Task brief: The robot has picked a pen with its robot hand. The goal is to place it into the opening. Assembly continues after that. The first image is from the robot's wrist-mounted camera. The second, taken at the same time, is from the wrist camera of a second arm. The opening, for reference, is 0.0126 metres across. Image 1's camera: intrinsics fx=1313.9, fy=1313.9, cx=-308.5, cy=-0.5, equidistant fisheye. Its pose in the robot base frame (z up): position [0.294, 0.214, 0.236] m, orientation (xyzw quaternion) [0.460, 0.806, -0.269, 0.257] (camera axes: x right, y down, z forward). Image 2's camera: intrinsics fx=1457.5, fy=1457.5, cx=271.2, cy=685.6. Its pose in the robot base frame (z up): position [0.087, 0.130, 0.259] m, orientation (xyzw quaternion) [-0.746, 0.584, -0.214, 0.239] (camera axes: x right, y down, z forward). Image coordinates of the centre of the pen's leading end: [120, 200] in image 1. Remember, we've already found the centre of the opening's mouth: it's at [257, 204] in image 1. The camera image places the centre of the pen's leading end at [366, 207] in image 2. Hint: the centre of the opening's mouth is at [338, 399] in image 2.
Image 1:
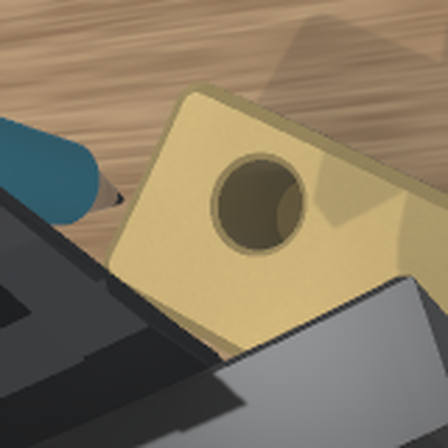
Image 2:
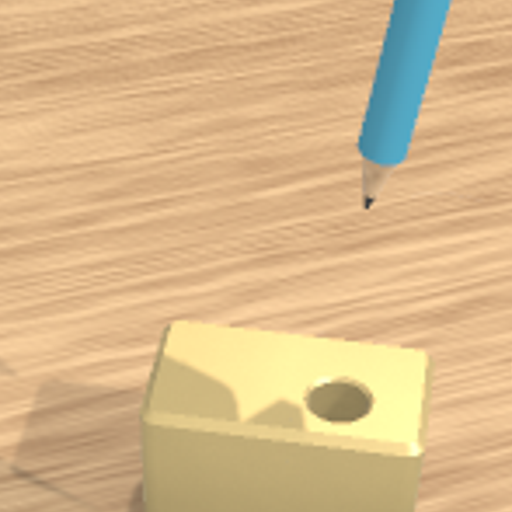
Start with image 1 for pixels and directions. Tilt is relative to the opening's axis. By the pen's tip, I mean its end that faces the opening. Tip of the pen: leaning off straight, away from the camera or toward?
Toward
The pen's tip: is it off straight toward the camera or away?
Toward, by 7.5°.
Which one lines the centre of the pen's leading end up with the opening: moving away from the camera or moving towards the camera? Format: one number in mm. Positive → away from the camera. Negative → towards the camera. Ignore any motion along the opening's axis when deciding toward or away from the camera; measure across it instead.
-2.1
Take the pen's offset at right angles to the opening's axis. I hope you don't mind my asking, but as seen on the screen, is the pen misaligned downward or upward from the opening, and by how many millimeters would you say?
Downward, 2.6 mm
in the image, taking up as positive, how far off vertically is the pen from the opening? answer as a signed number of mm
-2.6 mm
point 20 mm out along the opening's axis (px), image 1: [211, 194]
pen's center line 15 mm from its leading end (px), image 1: [47, 179]
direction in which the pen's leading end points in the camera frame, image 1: [0.74, 0.26, 0.62]
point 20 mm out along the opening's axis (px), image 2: [346, 319]
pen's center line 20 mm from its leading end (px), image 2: [393, 109]
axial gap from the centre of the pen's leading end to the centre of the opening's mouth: 43.0 mm
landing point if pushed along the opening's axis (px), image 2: [347, 389]
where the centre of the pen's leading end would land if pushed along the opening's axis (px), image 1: [240, 220]
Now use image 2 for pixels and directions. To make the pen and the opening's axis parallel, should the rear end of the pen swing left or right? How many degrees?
7.9° left
